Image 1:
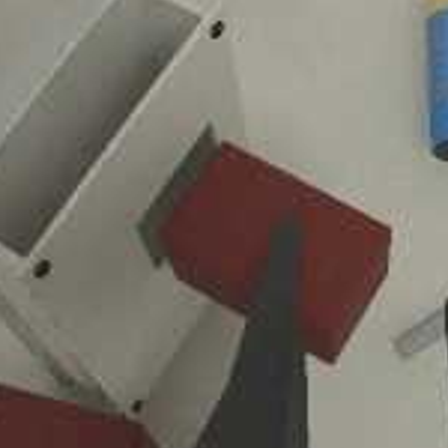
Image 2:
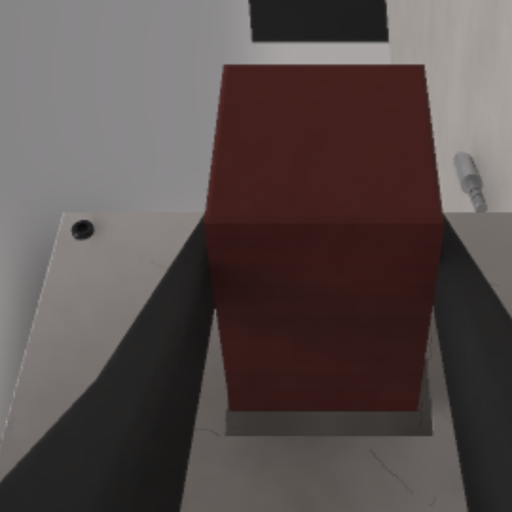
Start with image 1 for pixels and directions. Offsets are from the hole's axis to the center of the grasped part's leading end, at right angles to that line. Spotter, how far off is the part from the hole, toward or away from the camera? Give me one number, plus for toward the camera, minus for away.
+1.2 mm
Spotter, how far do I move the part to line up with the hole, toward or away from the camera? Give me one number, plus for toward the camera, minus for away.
-1.2 mm
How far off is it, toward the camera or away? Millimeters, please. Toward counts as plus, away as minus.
+1.2 mm
